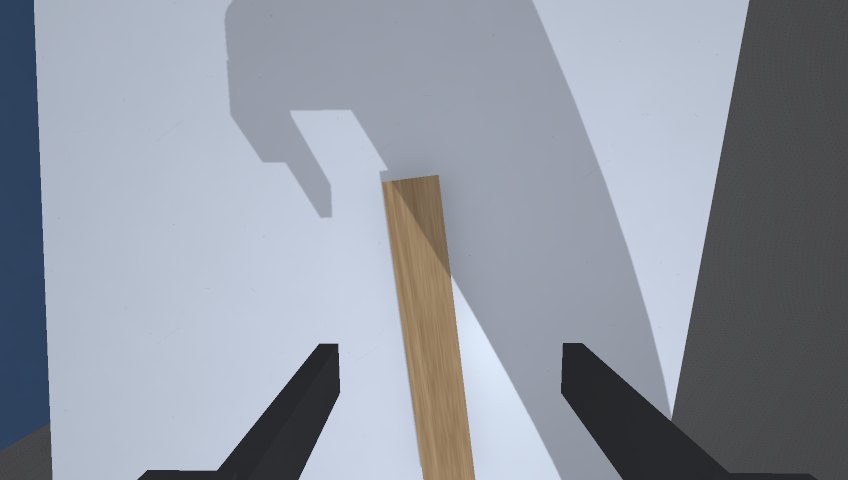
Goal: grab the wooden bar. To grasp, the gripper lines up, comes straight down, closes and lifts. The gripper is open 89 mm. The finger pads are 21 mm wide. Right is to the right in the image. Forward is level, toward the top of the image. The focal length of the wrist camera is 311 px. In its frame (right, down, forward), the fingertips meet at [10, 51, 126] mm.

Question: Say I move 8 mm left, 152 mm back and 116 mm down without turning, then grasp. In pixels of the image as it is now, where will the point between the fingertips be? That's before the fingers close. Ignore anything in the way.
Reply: [429, 469]

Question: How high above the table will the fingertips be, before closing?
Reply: 5 mm

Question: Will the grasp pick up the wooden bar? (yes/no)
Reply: yes
